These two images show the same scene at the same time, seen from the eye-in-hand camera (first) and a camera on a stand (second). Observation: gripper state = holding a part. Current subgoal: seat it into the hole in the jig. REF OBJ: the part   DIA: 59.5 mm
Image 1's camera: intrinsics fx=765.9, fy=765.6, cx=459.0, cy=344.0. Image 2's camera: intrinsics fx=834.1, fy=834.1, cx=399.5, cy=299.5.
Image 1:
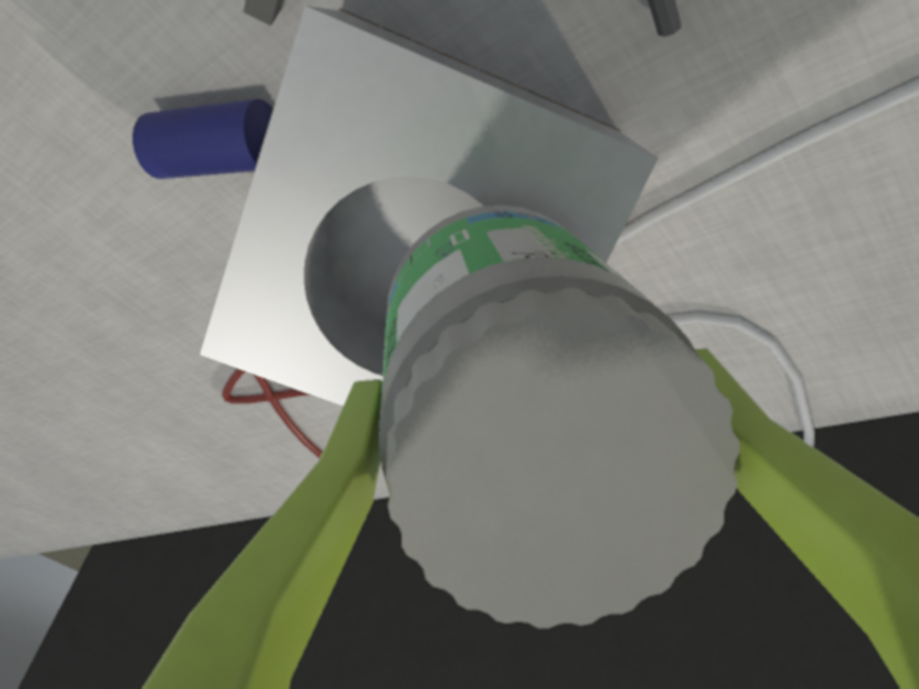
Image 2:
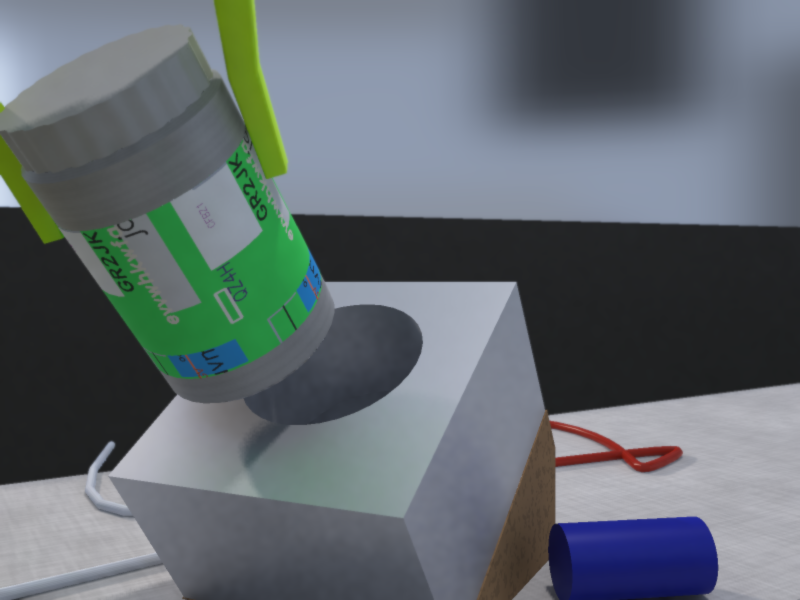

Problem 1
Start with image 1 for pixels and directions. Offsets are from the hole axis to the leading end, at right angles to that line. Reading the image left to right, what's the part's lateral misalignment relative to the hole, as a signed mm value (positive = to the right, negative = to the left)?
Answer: +24.3 mm

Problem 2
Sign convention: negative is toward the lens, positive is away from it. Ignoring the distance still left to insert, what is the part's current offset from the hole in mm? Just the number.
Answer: 3.2

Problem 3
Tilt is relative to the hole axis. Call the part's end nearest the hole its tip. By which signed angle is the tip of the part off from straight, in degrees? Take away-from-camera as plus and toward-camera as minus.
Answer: +4°

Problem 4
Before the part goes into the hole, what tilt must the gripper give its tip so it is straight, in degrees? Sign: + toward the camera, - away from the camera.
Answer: +4°

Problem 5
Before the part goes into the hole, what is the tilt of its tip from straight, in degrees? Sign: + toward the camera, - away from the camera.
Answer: -4°

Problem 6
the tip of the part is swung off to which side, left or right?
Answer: left
